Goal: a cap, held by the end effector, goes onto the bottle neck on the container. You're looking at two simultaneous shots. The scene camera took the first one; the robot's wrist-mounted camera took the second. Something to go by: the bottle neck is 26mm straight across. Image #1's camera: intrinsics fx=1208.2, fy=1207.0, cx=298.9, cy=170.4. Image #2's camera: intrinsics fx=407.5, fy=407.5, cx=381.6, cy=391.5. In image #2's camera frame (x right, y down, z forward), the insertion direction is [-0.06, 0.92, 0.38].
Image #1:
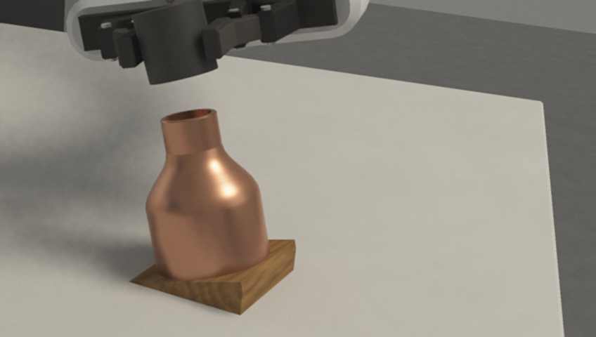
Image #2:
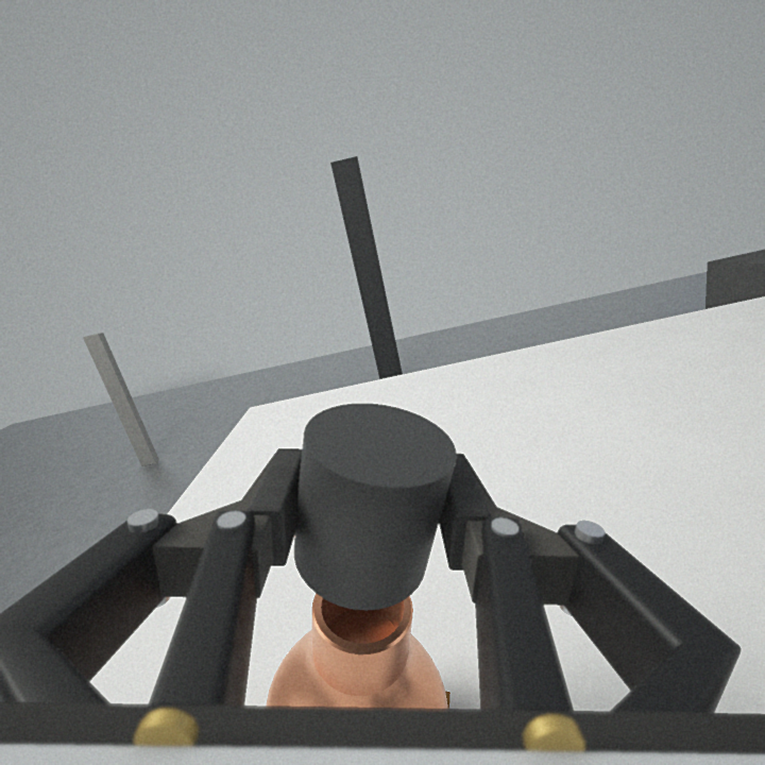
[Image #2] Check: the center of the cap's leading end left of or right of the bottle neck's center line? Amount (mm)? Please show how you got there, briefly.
Leading end at (361, 550), bottle neck at (362, 604)
Gap along the axis ≈ 17.8 mm
Pushed straight on, it lands at (358, 604)
Its miss has a component of 4.4 px left
Scale that way ≈ 3.89 px/mm
Offset = 4.4 / 3.89 = 1.1 mm
Answer: 1.1 mm left
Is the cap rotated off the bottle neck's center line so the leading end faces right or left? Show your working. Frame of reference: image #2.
Leading end at (361, 550)
30 mm back along its center line: (379, 445)
If it were straight, that would be at (366, 441)
The difference has a component of 13.6 px right
At about 4.74 px/mm, that's 13.6 / 4.74 = 2.9 mm
Its tail end leans asin(2.9 / 30) = 6° that way, so its leading end points left
Answer: left
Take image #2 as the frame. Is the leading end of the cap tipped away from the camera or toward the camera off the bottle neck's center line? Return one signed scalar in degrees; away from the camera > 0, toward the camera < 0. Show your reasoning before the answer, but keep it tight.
Leading end at (361, 550)
30 mm back along its center line: (379, 445)
If it were straight, that would be at (366, 441)
The difference has a component of 3.0 px toward the camera
At about 2.35 px/mm, that's 3.0 / 2.35 = 1.3 mm
Its tail end leans asin(1.3 / 30) = 2° that way, so its leading end points away from the camera
Answer: 2
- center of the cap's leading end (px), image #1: (184, 76)
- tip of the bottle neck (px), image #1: (188, 114)
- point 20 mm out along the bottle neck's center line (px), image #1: (180, 71)
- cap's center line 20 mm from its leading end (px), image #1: (173, 32)
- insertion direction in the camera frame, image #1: [0.15, 0.96, 0.23]
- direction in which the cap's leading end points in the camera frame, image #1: [0.23, 0.96, 0.17]
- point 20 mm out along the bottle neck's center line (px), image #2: (366, 543)
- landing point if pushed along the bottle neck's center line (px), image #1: (190, 114)
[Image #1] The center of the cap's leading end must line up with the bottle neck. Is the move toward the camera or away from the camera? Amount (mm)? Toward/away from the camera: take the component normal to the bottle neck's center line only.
0.2 mm away
